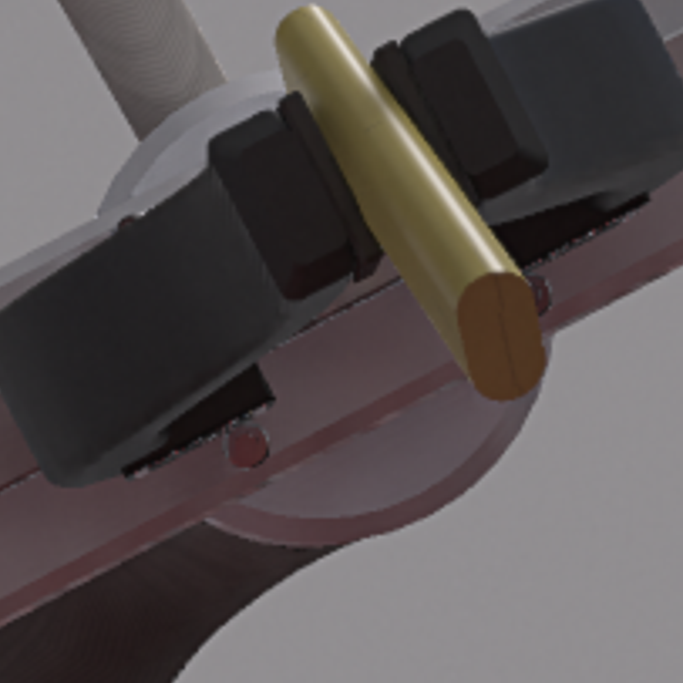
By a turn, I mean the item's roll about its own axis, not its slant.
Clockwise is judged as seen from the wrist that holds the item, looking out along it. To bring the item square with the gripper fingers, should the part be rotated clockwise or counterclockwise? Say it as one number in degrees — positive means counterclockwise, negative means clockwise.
-9.9

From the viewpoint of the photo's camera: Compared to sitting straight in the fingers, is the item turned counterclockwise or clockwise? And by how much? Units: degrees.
9.9° clockwise
